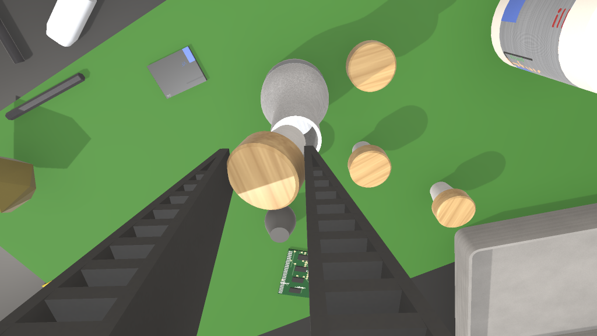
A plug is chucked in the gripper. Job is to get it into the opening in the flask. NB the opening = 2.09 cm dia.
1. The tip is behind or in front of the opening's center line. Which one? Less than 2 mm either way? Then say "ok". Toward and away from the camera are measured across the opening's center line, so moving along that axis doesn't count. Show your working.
Tip at (288, 141), opening at (295, 141)
Gap along the axis ≈ 6.5 mm
Pushed straight in, it lands at (289, 135)
Its miss has a component of 5.6 px toward the viewer
Scale that way ≈ 2.02 px/mm
Offset = 5.6 / 2.02 = 2.8 mm
Answer: in front

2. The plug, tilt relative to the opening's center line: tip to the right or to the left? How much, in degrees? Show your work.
Tip at (288, 141)
30 mm back along its center line: (263, 175)
If it were straight, that would be at (288, 173)
The difference has a component of 24.8 px to the left
At about 2.75 px/mm, that's 24.8 / 2.75 = 9.0 mm
Its back end leans asin(9.0 / 30) = 17° that way, so its tip points to the right
Answer: 17° right

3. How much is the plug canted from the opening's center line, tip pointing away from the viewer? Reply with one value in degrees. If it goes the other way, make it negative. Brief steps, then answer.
Tip at (288, 141)
30 mm back along its center line: (263, 175)
If it were straight, that would be at (288, 173)
The difference has a component of 4.6 px away from the viewer
At about 2.42 px/mm, that's 4.6 / 2.42 = 1.9 mm
Its back end leans asin(1.9 / 30) = 4° that way, so its tip points toward the viewer
Answer: -4

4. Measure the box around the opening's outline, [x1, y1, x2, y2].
[272, 119, 317, 161]

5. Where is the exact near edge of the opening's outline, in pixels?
(295, 119)

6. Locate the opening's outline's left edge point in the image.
(272, 140)

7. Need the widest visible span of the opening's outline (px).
45

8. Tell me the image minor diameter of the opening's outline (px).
41

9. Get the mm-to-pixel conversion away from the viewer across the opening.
2.0

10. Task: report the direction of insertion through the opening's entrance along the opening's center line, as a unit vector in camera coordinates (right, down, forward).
[-0.02, -0.47, 0.88]
